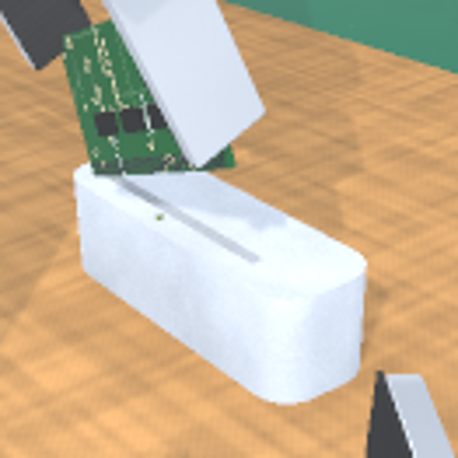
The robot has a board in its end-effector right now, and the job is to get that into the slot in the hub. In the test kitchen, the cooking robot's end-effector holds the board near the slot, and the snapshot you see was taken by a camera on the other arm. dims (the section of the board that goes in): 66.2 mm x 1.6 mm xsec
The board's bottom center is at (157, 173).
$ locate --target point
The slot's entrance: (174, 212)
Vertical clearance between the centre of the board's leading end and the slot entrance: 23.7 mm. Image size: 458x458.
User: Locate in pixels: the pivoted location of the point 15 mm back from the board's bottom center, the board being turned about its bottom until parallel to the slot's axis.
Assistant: (154, 109)
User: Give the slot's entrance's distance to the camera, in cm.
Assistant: 29.3 cm
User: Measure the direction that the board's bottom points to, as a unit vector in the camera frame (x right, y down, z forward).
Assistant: [0.25, 0.93, 0.27]
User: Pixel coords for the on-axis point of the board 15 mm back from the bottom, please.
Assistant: (140, 107)
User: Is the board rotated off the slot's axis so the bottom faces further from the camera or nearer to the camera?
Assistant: nearer
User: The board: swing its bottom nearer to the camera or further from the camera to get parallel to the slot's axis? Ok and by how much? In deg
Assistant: 18 deg further
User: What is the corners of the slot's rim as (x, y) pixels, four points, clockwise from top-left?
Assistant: (98, 172), (109, 169), (264, 259), (252, 264)
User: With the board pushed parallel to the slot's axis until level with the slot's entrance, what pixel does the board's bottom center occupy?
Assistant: (161, 264)
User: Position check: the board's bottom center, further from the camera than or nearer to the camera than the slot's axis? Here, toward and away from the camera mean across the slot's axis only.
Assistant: nearer
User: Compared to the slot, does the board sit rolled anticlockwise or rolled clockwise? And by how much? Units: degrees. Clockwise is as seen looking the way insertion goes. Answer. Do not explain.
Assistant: 4 deg clockwise
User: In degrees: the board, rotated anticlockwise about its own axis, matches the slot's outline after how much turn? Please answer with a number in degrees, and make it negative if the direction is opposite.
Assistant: 4
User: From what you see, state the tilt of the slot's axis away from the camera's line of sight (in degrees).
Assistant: 64
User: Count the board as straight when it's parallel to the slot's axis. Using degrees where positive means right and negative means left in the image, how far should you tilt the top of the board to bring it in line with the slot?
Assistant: 11°
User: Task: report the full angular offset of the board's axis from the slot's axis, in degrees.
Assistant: 21
